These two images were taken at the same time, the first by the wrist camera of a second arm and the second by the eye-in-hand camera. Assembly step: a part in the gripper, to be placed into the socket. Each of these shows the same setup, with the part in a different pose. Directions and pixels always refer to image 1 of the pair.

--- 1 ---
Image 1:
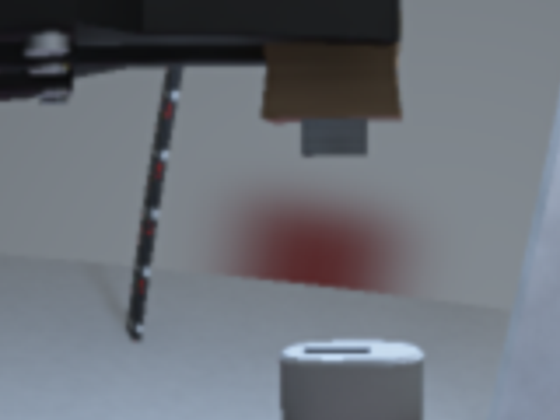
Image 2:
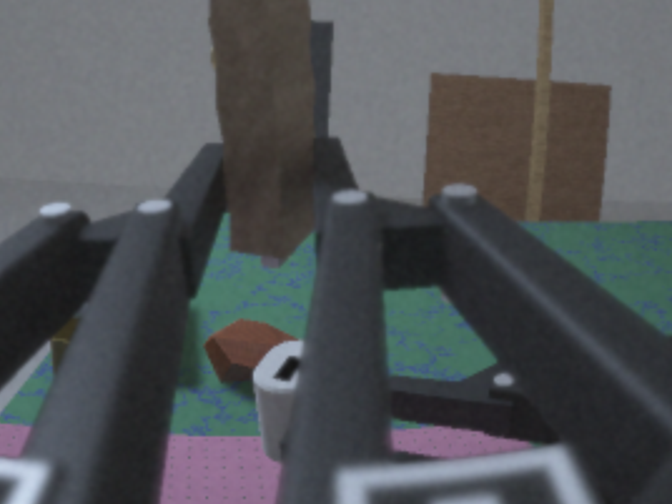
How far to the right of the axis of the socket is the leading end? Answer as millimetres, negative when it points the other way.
0.0

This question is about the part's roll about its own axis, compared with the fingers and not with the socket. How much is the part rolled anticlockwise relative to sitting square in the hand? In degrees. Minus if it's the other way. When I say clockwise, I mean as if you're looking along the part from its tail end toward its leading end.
-22

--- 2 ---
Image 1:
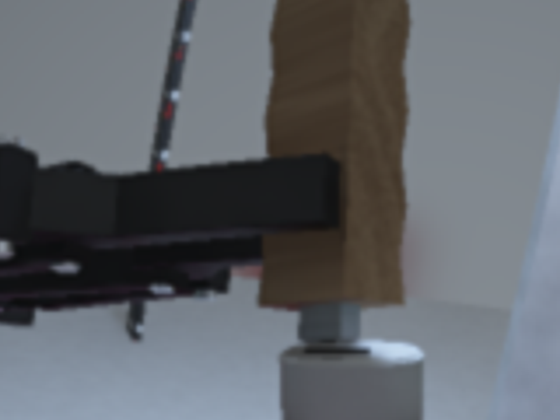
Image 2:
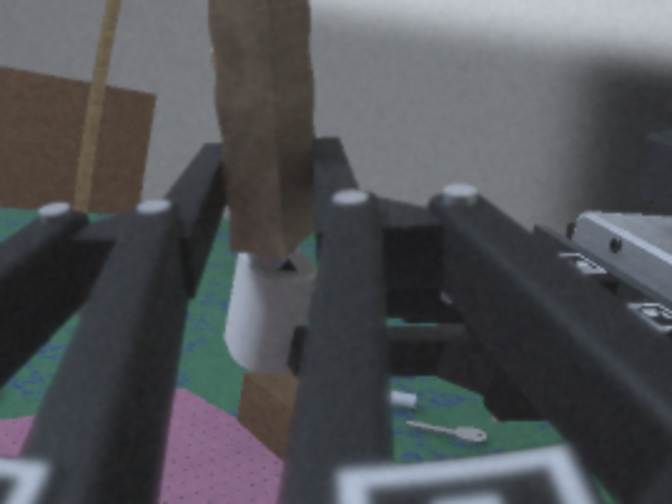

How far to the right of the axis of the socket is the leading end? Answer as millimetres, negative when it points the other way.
-1.2

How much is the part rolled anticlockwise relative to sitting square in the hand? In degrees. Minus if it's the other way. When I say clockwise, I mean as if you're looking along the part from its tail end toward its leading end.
-23

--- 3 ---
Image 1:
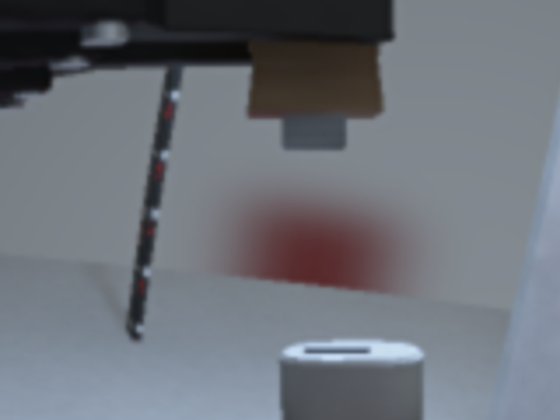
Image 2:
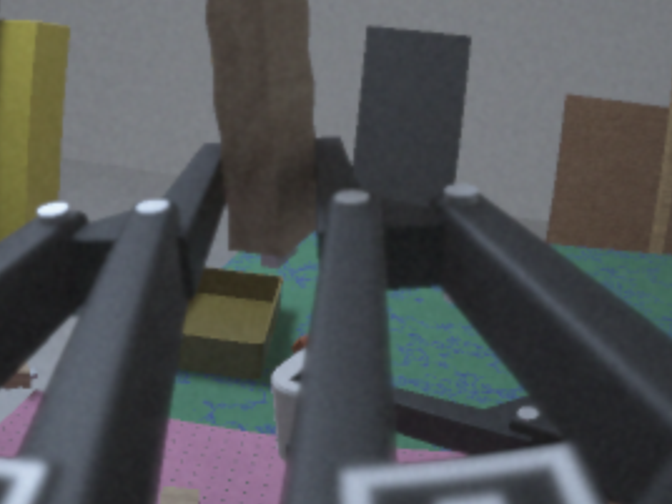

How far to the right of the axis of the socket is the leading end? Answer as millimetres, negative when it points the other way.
-3.0

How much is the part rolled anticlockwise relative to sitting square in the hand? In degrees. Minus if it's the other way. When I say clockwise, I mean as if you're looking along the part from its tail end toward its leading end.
-24

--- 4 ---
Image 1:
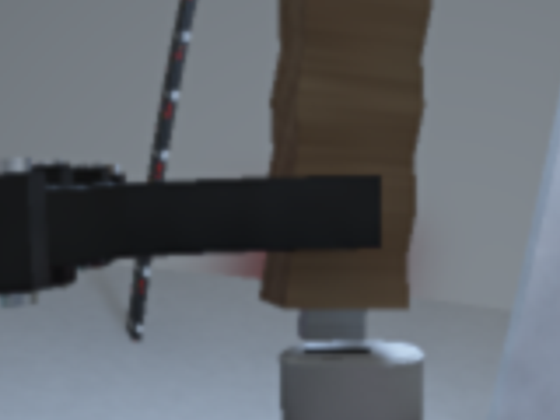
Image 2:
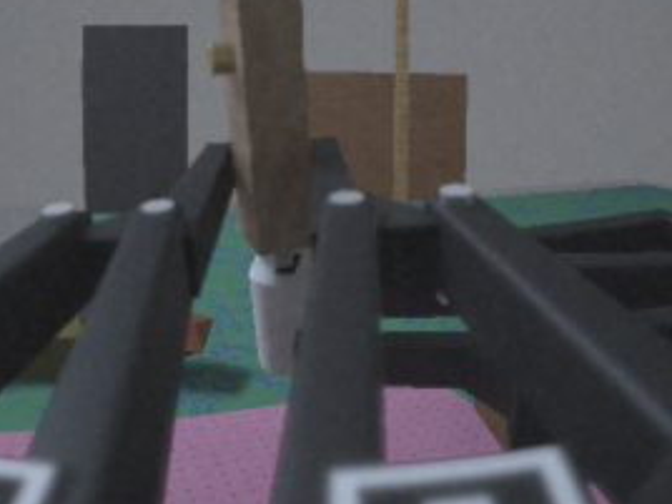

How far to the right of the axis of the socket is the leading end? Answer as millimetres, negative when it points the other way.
-0.8

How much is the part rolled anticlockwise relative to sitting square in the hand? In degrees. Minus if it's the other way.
19

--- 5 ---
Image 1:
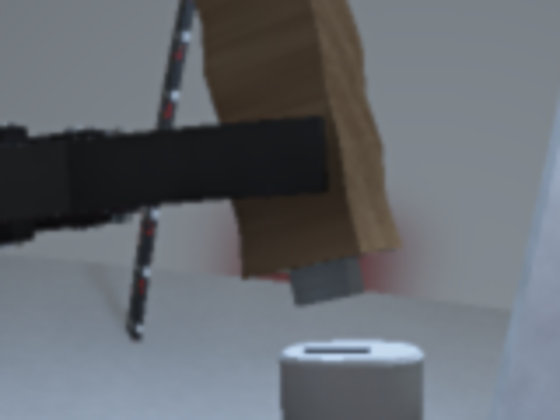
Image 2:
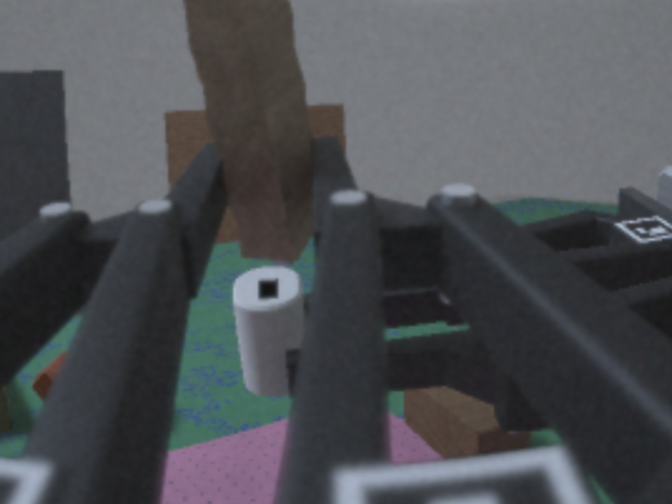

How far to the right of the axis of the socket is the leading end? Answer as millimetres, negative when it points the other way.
-0.8

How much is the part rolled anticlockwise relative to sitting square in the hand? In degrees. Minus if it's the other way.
-20
